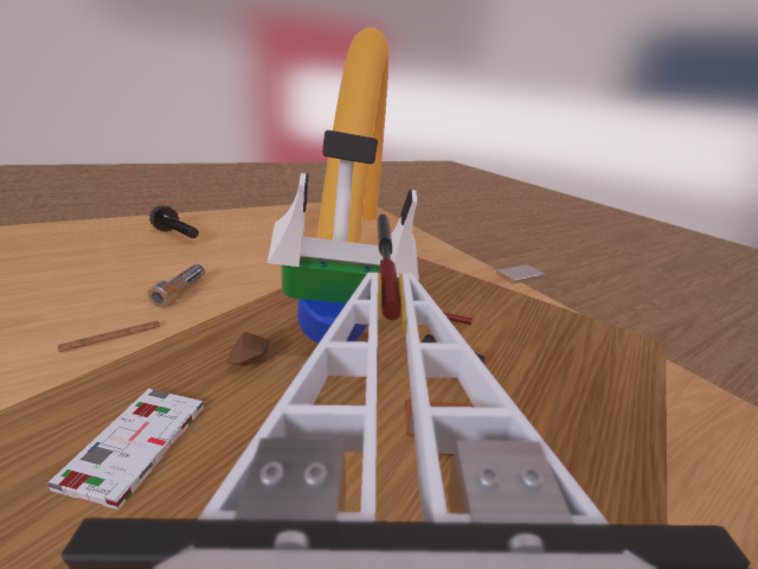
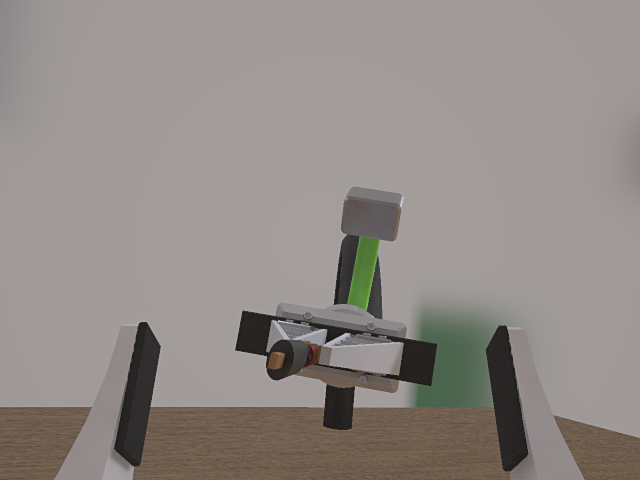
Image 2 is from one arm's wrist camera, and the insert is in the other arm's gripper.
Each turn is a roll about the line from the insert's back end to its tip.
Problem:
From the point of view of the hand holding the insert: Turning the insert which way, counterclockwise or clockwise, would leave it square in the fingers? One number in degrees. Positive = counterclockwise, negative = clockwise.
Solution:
-6
